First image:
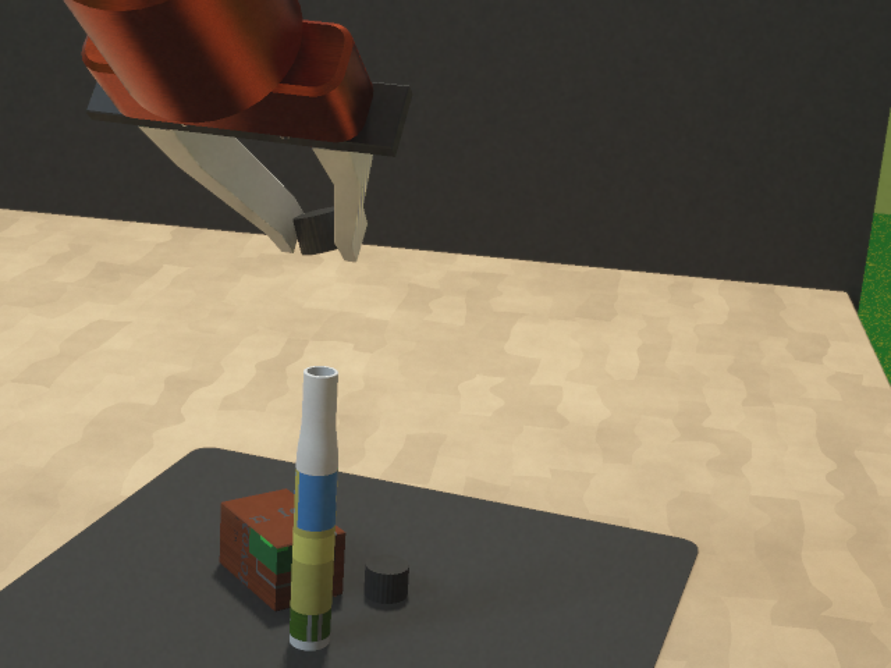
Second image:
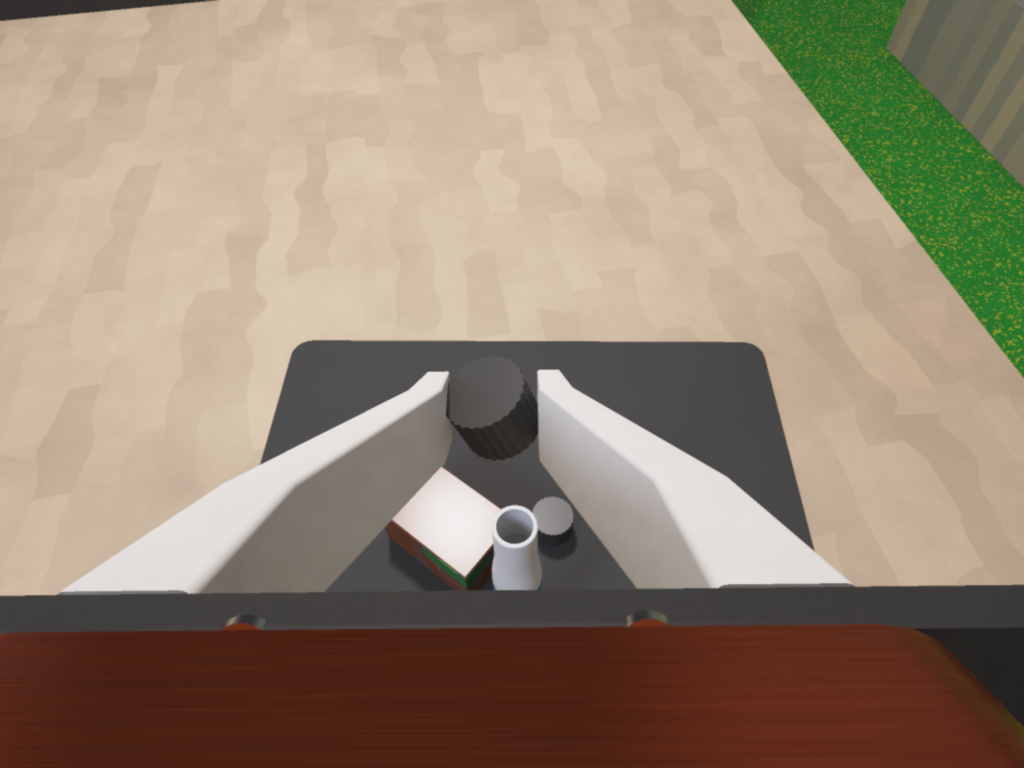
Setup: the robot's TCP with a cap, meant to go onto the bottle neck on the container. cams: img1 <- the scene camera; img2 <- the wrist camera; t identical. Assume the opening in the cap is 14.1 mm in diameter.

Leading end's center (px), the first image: (326, 248)
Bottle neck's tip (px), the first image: (321, 371)
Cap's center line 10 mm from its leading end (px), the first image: (319, 223)
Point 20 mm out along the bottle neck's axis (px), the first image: (323, 322)
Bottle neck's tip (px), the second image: (514, 526)
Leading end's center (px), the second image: (503, 424)
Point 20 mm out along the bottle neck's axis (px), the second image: (513, 494)
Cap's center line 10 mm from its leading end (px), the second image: (488, 401)
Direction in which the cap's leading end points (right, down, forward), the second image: [0.32, 0.57, 0.76]
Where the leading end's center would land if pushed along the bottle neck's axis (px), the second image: (508, 512)
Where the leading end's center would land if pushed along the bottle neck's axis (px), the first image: (321, 367)

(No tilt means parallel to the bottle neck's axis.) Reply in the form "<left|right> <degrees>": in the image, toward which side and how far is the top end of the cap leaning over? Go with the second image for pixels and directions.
left 17

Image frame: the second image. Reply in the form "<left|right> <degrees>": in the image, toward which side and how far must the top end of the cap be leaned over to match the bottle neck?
right 17

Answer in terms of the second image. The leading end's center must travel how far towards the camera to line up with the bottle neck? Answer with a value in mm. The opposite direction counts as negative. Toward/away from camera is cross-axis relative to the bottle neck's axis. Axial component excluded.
4.5

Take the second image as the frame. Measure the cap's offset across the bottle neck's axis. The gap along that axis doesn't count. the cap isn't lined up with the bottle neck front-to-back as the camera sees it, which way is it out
back, away from the camera

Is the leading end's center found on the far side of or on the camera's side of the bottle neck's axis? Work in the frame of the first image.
Far side
